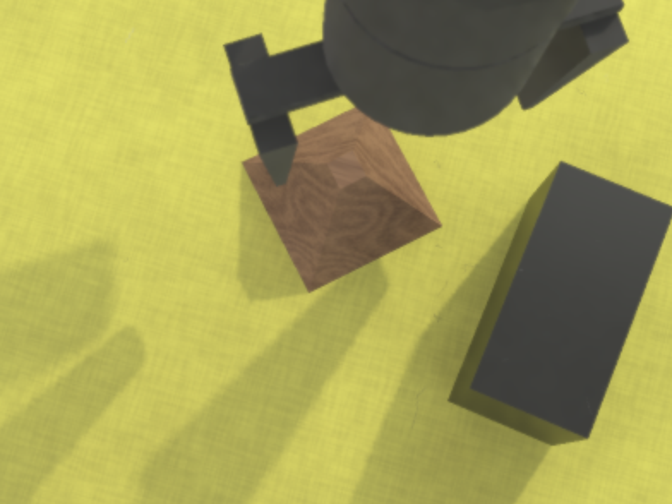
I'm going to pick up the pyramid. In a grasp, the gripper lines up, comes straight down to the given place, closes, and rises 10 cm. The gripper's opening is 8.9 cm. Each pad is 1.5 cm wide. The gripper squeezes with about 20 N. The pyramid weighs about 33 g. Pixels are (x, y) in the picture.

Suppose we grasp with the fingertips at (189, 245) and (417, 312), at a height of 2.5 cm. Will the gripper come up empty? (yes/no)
yes
